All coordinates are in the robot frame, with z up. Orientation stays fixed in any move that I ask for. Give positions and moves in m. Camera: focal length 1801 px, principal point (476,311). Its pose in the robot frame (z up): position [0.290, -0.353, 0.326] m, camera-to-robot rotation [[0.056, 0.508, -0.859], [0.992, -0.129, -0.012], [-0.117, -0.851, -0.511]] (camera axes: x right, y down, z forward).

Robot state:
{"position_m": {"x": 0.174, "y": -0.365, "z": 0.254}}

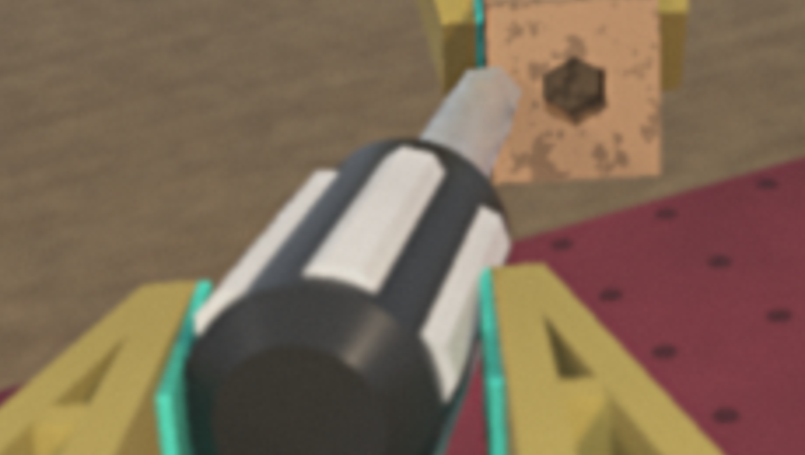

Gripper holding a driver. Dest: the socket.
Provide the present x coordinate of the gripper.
0.174 m
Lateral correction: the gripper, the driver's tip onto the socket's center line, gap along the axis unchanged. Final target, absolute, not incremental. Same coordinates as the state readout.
{"x": 0.174, "y": -0.355, "z": 0.253}
